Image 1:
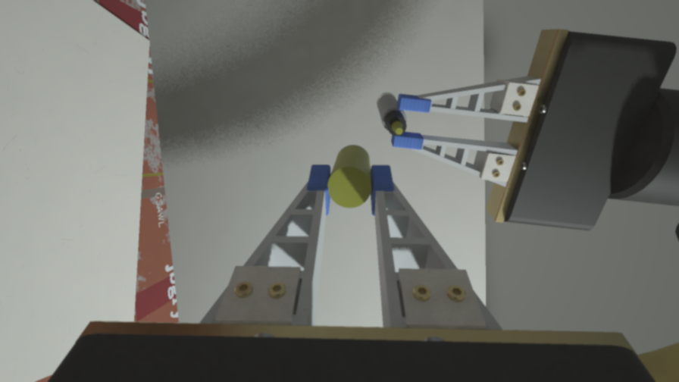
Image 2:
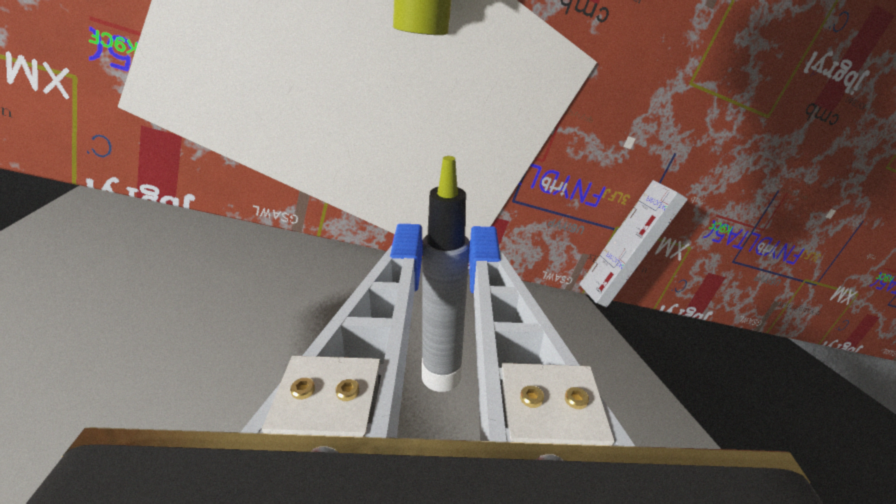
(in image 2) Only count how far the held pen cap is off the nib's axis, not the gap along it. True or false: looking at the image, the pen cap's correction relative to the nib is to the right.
True
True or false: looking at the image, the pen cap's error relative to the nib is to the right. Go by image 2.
False
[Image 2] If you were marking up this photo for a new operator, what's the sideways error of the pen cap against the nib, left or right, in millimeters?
Left, 8.6 mm
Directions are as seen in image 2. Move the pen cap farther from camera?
No
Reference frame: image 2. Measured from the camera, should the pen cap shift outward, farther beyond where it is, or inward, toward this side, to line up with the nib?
Inward
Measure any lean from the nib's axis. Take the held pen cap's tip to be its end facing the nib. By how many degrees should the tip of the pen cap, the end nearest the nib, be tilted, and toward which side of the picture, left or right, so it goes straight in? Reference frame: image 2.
5° to the right
